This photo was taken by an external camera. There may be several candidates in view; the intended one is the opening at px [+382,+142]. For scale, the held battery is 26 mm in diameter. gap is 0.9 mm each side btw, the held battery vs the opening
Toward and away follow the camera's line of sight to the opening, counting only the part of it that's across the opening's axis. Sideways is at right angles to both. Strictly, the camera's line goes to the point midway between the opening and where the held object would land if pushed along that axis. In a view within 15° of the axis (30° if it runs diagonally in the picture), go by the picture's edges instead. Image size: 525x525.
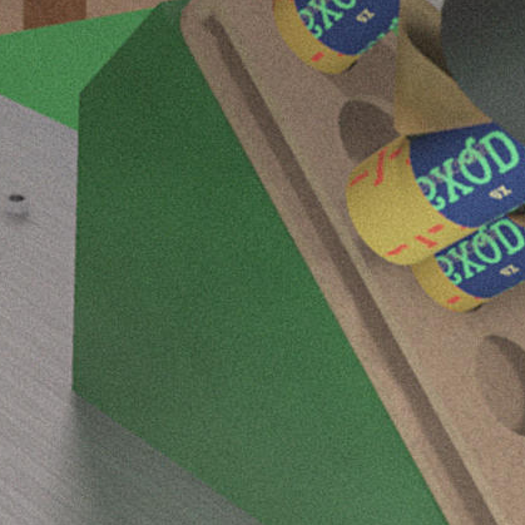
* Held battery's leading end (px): [389, 212]
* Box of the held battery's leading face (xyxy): [344, 161, 432, 265]
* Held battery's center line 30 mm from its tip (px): [485, 153]
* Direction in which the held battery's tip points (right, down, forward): [-0.54, 0.35, 0.77]
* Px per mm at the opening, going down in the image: 4.0
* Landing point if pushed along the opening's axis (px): [351, 237]

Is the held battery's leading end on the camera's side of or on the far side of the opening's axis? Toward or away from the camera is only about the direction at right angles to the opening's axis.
Camera's side

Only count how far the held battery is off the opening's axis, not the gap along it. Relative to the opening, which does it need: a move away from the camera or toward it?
away
